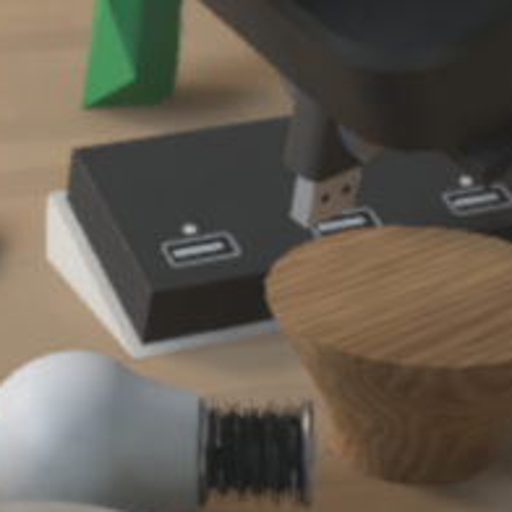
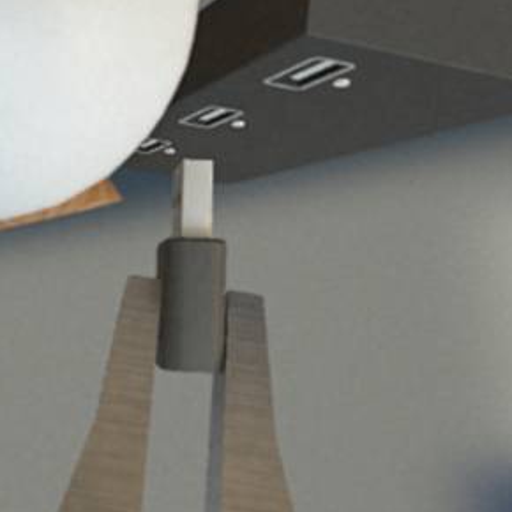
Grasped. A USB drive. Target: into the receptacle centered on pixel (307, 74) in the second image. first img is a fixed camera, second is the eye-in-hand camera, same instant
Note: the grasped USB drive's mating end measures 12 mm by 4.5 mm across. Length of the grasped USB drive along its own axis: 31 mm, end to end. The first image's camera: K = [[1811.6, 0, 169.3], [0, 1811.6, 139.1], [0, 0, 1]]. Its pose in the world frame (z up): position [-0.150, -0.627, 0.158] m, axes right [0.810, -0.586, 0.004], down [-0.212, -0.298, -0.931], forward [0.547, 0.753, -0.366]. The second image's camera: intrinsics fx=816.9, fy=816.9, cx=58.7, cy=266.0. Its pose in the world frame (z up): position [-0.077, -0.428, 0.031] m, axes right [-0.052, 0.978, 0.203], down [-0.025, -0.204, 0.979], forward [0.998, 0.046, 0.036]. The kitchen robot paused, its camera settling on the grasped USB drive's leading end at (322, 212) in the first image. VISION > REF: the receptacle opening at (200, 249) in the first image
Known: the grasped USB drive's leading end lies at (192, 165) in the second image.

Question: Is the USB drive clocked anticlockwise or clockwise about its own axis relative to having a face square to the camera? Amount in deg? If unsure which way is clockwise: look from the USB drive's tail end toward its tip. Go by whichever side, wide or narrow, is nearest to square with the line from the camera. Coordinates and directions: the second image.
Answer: Clockwise, 8 deg
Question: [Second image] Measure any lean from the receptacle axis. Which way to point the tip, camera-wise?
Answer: Away from the camera.
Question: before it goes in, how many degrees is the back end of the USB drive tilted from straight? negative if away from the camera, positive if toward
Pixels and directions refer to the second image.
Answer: -2°
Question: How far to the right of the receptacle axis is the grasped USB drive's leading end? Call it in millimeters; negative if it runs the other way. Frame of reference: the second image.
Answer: -15
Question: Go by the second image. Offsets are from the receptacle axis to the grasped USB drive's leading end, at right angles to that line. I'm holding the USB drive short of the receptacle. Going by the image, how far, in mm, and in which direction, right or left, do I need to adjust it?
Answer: 15 mm, right
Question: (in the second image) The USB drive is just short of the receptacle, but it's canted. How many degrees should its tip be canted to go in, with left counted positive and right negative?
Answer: -4°
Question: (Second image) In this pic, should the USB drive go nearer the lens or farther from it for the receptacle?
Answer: Nearer
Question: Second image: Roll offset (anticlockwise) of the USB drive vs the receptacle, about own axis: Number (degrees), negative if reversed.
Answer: 16
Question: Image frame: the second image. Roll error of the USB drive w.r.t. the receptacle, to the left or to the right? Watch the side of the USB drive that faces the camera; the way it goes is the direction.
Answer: Left
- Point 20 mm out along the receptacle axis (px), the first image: (216, 166)
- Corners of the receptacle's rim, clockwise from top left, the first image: (164, 246), (226, 235), (237, 253), (174, 264)
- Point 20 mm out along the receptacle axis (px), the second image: (292, 219)
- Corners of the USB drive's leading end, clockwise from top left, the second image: (183, 158), (213, 159), (201, 171), (173, 170)
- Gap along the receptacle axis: 11 mm
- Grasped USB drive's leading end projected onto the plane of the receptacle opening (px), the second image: (199, 97)
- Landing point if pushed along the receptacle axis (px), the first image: (311, 255)
